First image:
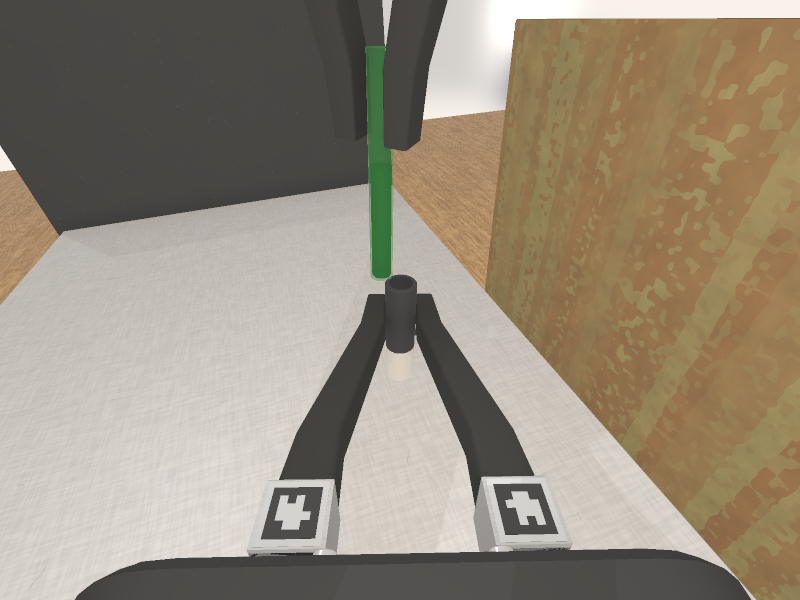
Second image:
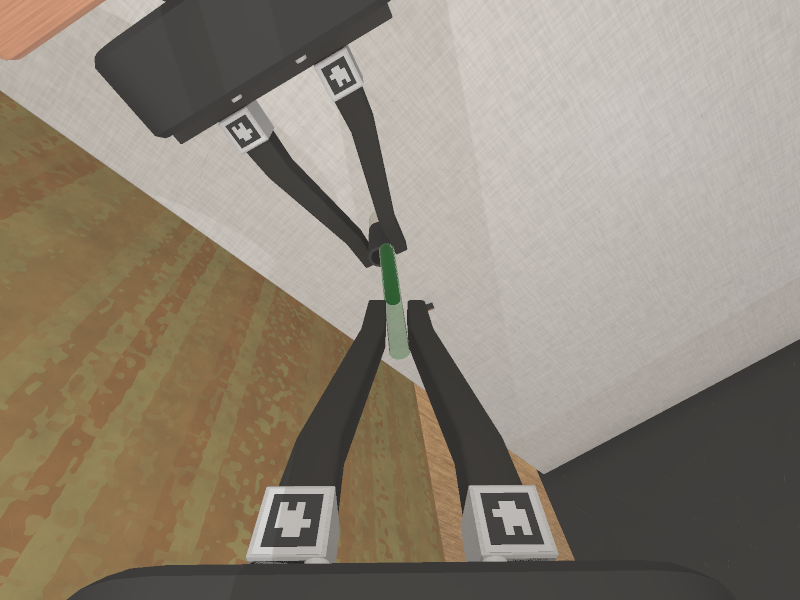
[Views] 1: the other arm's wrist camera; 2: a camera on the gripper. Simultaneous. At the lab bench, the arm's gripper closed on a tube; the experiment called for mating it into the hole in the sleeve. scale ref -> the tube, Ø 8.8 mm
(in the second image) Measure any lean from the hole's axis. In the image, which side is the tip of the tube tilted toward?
Left
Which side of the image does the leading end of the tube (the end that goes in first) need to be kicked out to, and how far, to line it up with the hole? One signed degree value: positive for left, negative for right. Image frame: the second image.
-3°
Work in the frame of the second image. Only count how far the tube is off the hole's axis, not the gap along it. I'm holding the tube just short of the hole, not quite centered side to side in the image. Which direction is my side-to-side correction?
Leftward.
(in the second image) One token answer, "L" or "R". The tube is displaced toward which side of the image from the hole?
R
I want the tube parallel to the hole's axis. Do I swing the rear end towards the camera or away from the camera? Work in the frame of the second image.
towards
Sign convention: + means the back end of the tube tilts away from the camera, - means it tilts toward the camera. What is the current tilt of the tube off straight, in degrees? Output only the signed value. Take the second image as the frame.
+7
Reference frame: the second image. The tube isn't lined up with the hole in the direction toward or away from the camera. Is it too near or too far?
Too near
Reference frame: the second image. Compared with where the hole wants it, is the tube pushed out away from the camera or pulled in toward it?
Pulled in
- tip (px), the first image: x=381, y=276
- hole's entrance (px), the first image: x=401, y=282
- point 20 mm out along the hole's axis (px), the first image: x=401, y=241
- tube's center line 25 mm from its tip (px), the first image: x=381, y=215
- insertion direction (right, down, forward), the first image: [-0.01, 0.80, 0.60]
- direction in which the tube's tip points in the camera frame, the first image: [-0.02, 0.87, 0.49]
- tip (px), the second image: x=386, y=249
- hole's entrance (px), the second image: x=379, y=257
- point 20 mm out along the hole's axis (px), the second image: x=379, y=275
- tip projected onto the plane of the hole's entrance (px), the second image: x=386, y=242
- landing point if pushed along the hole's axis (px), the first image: x=381, y=292
